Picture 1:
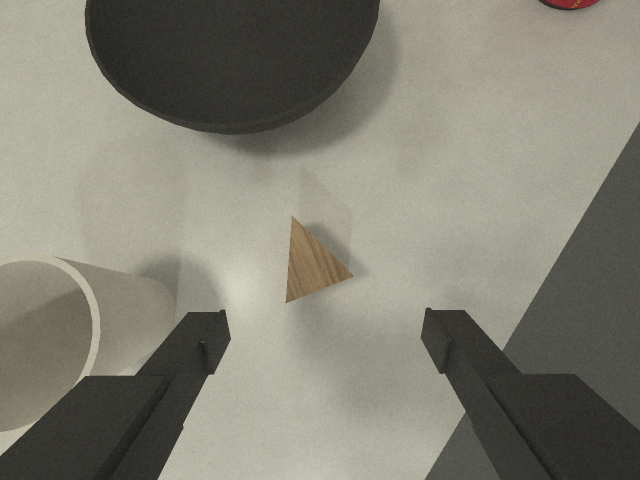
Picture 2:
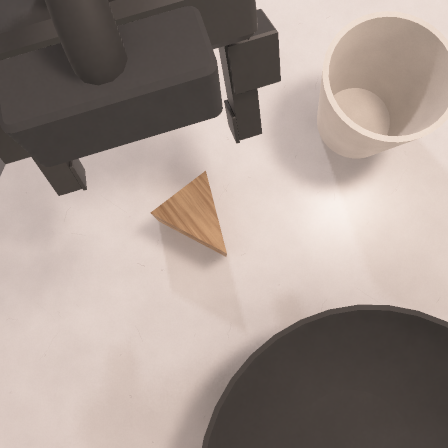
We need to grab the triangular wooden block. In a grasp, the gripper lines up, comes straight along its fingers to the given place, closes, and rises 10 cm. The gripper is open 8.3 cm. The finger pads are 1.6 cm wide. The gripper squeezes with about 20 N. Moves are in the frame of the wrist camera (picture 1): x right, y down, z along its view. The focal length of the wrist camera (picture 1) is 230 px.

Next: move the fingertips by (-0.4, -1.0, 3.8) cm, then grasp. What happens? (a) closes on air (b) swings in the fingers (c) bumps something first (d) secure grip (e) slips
e

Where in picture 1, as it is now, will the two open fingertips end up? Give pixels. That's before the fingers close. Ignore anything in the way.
(247, 284) and (387, 283)
